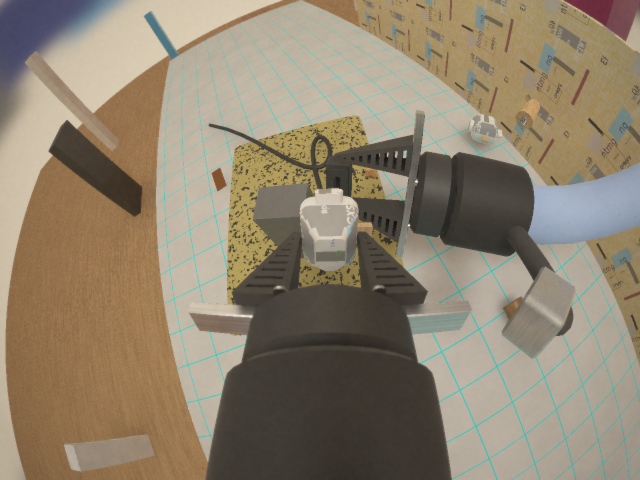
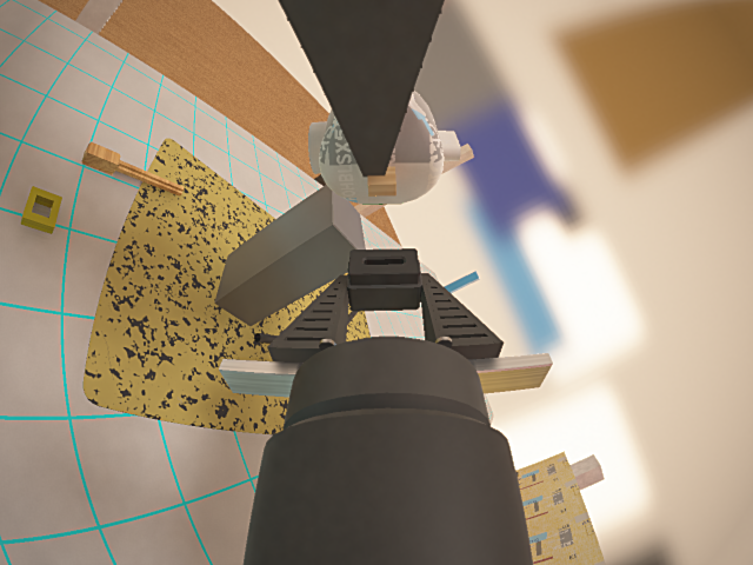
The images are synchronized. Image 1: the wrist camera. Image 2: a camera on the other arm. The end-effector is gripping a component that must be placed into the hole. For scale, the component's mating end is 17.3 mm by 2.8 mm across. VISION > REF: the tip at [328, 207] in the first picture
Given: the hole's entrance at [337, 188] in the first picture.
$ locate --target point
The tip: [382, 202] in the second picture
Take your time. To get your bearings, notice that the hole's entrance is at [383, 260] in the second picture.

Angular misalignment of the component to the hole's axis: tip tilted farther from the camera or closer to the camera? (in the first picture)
farther

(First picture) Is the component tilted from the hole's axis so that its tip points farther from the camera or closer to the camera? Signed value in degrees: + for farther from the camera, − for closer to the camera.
2

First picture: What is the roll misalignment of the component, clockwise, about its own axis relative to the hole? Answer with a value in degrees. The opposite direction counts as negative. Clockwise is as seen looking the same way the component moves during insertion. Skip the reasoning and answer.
0
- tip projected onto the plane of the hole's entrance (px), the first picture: [333, 188]

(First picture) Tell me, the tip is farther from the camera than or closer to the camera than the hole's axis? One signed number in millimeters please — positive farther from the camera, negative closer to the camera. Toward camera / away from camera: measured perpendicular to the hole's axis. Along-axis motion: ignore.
1

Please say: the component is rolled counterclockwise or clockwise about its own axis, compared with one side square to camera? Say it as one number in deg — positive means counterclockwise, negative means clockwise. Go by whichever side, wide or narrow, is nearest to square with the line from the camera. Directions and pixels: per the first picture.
-2
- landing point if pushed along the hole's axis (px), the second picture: [383, 255]
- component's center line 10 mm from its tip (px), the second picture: [382, 182]
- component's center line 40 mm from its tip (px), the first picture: [330, 246]
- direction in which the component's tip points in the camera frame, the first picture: [0.00, -0.61, 0.79]
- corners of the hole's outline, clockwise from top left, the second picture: [364, 258], [403, 257], [404, 262], [363, 263]
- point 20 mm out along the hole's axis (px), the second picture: [383, 223]
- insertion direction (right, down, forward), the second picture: [0.03, 0.68, 0.73]
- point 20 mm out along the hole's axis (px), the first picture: [334, 201]
